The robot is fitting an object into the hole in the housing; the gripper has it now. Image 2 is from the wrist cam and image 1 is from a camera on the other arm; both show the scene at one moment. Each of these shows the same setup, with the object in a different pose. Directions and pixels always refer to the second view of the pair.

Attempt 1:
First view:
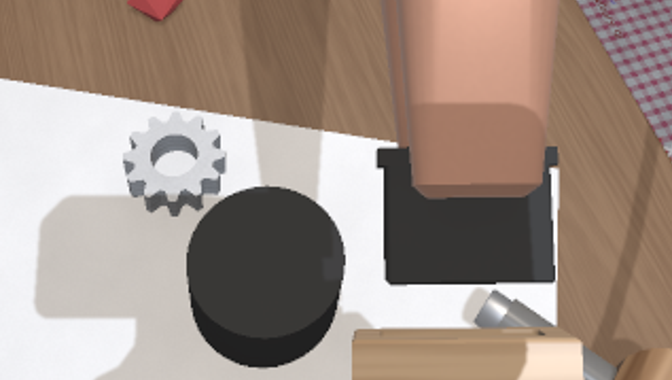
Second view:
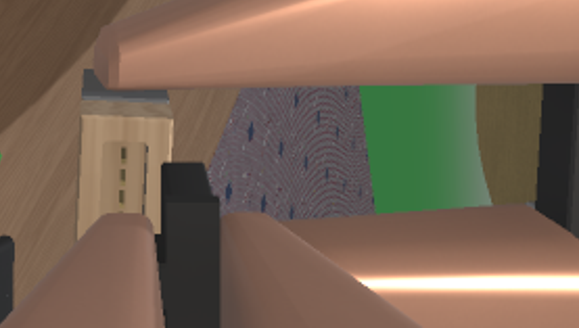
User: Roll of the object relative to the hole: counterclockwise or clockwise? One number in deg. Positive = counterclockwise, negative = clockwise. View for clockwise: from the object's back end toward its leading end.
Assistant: 3

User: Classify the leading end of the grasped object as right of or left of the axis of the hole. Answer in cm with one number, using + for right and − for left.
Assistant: 0.75

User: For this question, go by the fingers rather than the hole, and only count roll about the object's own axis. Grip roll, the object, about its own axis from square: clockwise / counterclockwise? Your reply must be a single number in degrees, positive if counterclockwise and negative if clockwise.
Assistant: 0

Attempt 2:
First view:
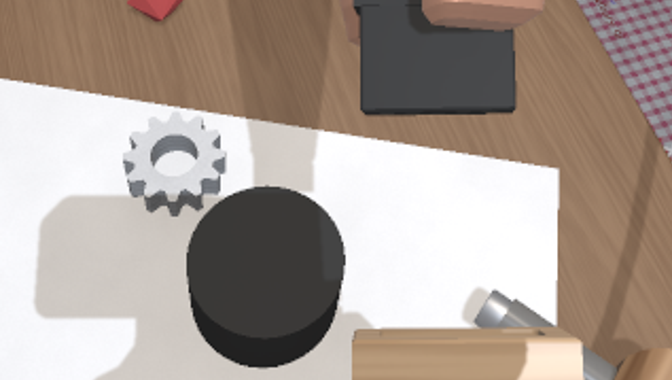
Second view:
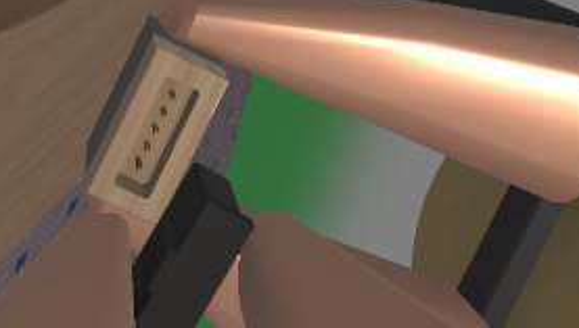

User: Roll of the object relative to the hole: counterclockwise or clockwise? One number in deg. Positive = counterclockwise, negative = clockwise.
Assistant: -4

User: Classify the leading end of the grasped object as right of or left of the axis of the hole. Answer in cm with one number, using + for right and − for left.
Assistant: 0.07

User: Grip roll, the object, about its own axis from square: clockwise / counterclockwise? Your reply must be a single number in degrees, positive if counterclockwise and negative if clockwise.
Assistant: -30

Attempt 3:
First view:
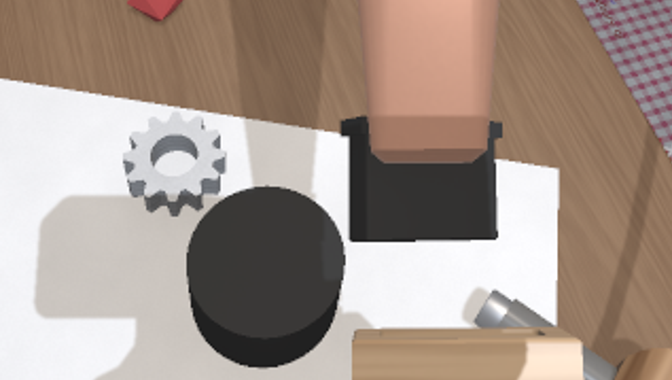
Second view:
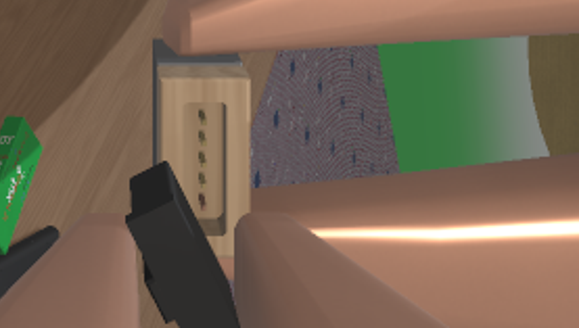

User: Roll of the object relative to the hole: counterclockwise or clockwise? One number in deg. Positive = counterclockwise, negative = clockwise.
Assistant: 26

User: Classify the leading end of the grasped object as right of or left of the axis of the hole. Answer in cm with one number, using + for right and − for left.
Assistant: -0.49

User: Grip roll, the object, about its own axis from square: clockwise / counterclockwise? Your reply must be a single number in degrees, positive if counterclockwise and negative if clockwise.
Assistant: 26

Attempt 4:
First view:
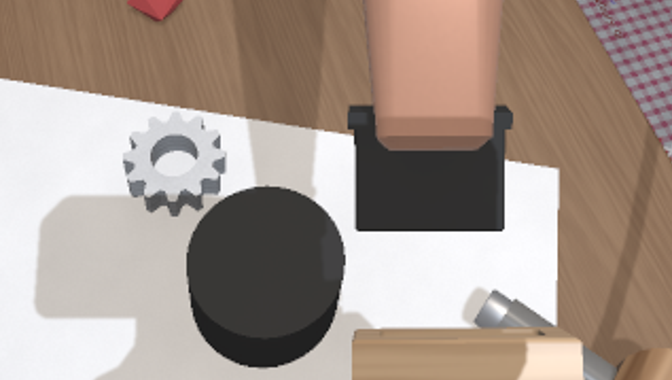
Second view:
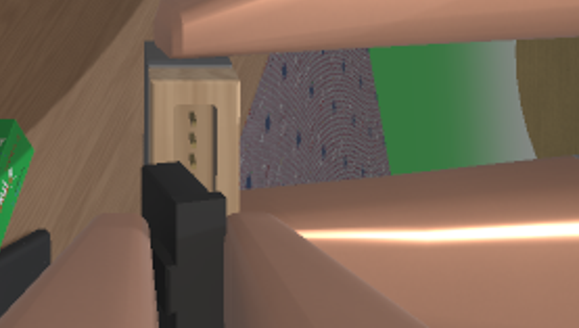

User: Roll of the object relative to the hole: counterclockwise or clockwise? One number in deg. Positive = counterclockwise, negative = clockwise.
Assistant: 0

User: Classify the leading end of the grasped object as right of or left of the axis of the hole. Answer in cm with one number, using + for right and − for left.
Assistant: -0.59

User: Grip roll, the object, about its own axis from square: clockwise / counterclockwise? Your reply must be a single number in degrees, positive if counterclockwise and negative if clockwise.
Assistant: 0

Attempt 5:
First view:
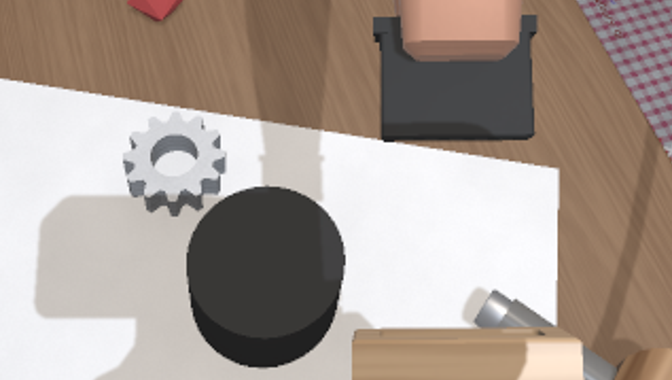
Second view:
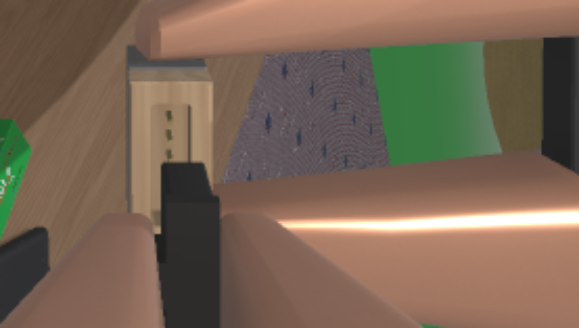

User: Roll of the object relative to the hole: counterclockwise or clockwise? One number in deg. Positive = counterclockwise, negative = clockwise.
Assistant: 0

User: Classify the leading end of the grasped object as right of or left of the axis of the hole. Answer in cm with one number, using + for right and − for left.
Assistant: 0.00

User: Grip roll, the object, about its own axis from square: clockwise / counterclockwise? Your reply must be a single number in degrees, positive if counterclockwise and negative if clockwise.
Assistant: 0

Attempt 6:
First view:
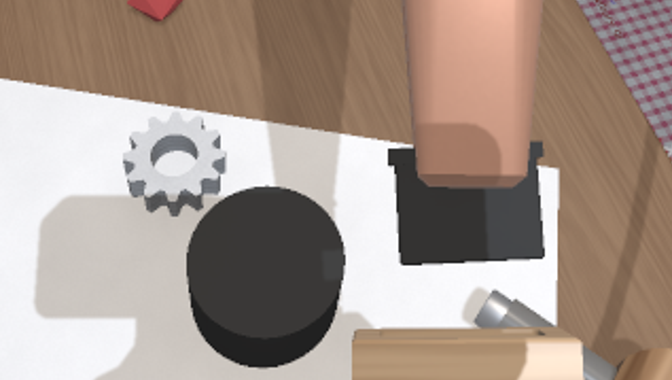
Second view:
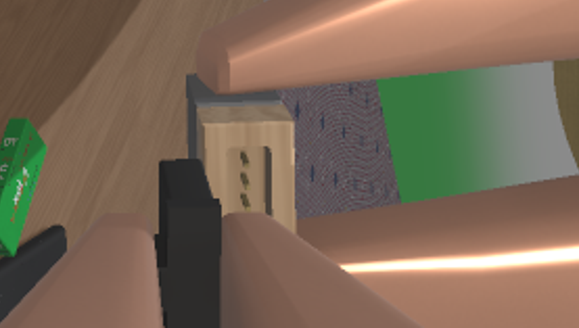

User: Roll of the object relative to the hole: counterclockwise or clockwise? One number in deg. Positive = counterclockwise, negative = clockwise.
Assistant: -1

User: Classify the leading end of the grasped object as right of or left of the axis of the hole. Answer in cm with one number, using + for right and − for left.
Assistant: -0.92

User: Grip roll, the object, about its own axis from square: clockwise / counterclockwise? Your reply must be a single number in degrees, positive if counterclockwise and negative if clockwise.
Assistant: 0
